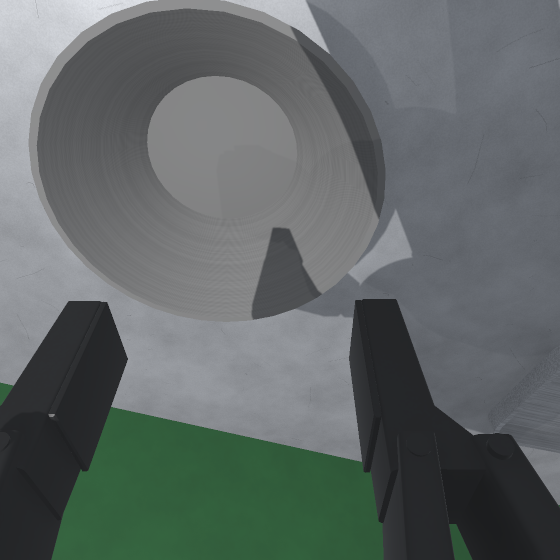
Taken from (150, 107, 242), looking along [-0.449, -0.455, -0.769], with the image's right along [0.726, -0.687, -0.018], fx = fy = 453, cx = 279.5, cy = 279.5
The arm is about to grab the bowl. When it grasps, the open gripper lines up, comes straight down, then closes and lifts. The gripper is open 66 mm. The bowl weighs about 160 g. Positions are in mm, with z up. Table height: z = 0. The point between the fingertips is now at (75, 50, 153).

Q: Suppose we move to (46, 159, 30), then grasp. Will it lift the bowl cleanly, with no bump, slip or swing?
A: No.

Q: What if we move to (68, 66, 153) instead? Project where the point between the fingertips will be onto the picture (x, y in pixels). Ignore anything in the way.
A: (173, 313)

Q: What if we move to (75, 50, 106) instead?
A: (246, 236)

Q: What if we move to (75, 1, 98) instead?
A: (330, 294)

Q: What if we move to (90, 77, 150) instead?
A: (195, 234)
